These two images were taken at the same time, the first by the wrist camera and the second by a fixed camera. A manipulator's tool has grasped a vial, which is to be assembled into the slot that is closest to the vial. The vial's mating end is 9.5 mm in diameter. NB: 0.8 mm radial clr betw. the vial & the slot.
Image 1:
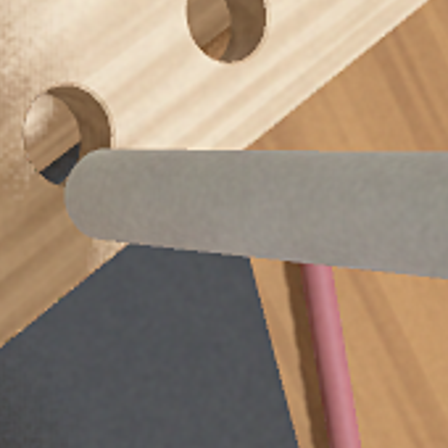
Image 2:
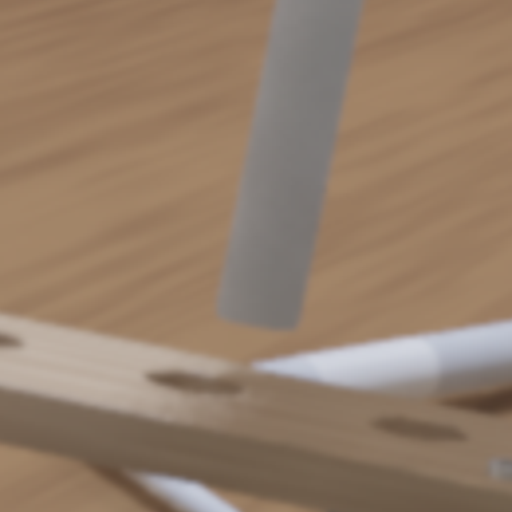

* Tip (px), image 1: (98, 194)
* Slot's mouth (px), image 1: (69, 135)
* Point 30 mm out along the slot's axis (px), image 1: (256, 104)
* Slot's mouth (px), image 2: (195, 381)
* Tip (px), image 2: (256, 323)
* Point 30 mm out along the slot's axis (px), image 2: (238, 113)
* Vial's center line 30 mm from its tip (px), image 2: (308, 57)
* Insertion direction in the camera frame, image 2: [-0.17, 0.98, 0.08]
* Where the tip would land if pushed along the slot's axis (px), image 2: (246, 382)
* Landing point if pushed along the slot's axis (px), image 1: (64, 197)
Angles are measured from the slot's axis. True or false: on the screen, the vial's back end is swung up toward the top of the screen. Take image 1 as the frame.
False
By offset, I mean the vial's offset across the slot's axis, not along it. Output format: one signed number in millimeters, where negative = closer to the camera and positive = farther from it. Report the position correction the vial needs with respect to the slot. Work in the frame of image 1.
2
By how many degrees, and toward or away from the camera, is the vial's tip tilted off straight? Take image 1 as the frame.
2 degrees, toward the camera.
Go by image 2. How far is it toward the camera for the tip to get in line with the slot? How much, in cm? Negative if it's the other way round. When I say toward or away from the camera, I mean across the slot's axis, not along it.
+0.4
